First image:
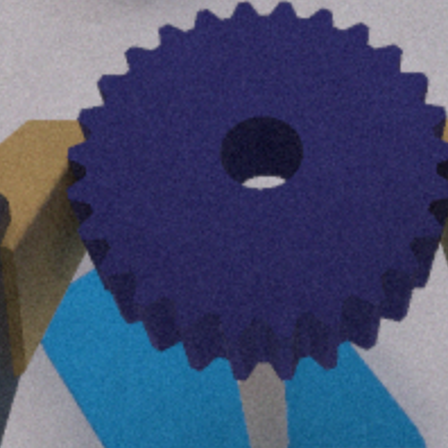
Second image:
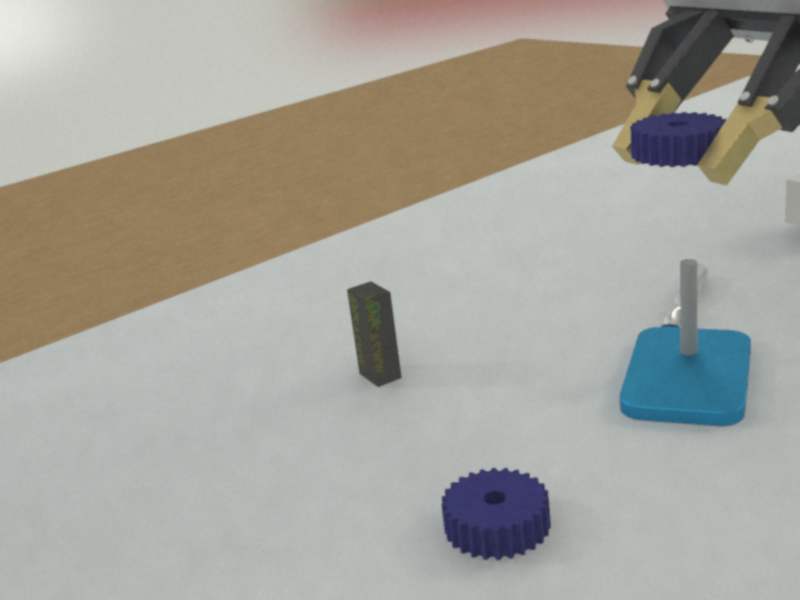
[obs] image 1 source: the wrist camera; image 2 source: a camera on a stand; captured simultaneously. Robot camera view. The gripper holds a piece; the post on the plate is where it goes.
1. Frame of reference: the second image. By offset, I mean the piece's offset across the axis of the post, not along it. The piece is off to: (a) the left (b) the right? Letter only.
a
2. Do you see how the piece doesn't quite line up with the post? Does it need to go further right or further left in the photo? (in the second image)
It needs to go further right.
